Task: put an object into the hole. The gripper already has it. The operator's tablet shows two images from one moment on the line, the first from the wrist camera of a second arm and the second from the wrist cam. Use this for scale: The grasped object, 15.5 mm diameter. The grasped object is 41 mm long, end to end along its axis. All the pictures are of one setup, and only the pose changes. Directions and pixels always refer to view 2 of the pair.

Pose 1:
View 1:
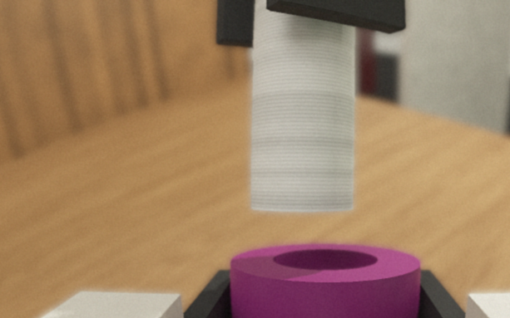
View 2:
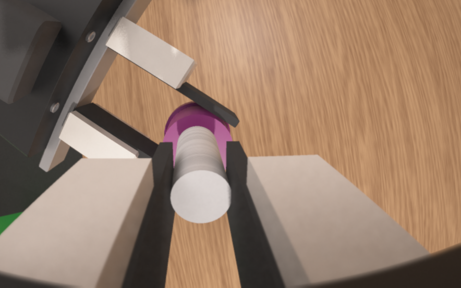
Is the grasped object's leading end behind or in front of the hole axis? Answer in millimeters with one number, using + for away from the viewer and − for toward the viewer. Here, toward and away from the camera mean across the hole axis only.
-4.5
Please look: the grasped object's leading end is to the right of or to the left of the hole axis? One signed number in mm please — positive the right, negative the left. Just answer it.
-0.2
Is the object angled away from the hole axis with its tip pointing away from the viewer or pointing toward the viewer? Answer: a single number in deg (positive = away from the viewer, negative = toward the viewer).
-1.1
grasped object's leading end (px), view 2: (197, 145)
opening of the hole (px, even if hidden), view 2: (197, 149)
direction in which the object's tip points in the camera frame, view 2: [-0.08, -0.28, 0.96]

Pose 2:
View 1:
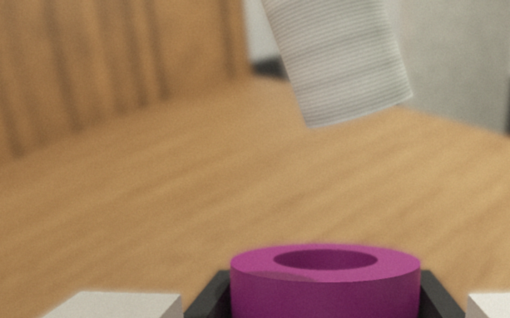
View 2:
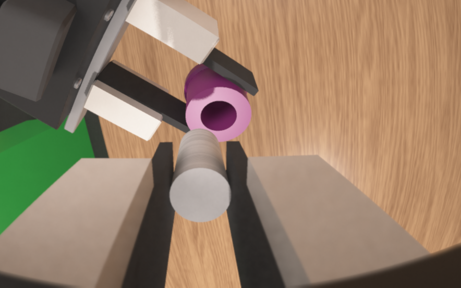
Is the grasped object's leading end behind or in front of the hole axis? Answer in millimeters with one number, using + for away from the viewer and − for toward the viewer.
-1.2
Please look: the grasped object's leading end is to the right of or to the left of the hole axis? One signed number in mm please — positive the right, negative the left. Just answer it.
-9.0
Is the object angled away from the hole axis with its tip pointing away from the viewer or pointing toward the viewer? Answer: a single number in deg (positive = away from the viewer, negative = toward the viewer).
23.1
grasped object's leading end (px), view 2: (199, 147)
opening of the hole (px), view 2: (218, 116)
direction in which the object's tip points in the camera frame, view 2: [-0.05, -0.25, 0.97]

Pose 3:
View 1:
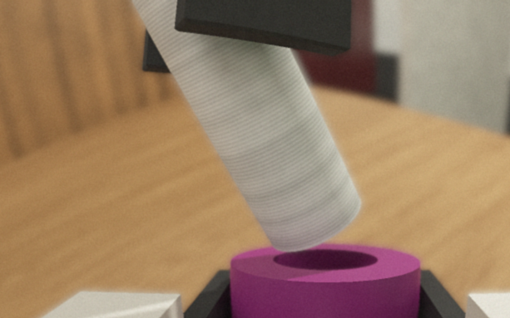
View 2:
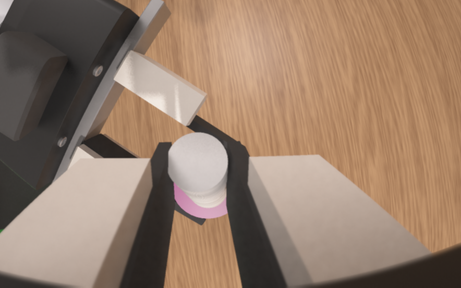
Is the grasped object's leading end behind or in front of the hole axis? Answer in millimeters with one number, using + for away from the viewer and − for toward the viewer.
-2.1
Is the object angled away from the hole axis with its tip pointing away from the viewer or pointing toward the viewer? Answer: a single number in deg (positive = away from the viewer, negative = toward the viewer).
33.0
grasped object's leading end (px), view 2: (208, 188)
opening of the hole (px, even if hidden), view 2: (208, 187)
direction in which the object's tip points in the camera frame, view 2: [0.05, 0.35, 0.94]

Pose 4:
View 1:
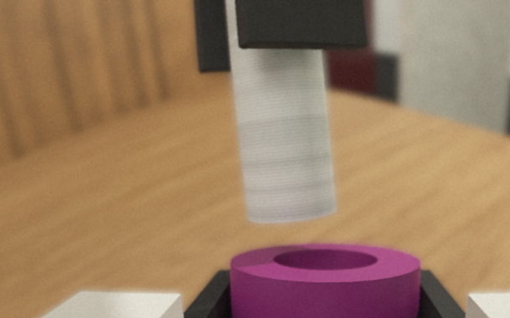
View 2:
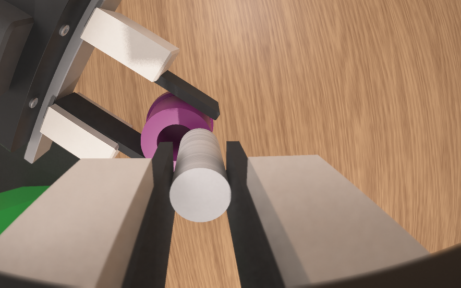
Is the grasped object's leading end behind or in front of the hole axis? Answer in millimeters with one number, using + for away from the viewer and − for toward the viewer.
-1.5
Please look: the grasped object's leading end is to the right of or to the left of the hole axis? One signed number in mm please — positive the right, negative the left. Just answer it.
9.3
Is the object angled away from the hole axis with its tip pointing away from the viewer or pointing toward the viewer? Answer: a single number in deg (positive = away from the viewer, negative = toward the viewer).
7.0
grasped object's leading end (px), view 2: (199, 147)
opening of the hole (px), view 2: (176, 143)
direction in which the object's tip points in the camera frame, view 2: [-0.05, -0.25, 0.97]
